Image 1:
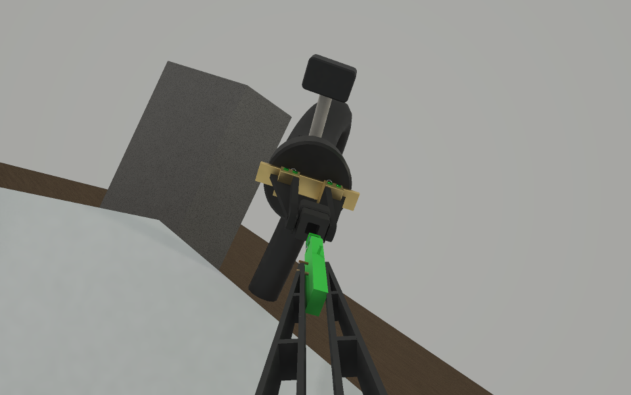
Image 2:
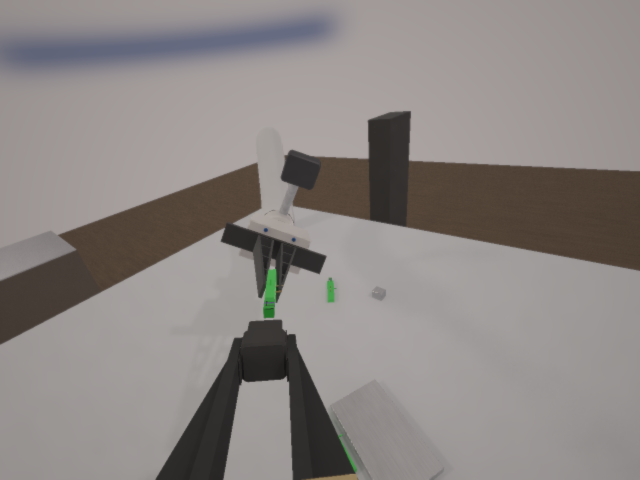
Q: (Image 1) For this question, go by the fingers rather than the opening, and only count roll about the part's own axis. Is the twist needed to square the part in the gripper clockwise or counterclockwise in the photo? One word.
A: counterclockwise
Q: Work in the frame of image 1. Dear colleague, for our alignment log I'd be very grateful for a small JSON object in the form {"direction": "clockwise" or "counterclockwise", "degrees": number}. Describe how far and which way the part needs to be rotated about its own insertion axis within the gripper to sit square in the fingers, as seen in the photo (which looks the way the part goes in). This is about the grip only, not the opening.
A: {"direction": "counterclockwise", "degrees": 21}
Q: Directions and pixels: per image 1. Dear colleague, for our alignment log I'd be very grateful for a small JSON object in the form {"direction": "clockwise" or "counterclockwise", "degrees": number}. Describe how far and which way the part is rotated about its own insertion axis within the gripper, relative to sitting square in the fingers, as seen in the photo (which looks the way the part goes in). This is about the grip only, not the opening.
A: {"direction": "clockwise", "degrees": 21}
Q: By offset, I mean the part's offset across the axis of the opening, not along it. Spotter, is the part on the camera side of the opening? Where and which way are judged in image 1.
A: Yes
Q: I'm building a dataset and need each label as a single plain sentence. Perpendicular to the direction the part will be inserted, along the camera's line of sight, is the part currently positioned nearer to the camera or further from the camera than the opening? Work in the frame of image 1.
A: It is positioned nearer to the camera.
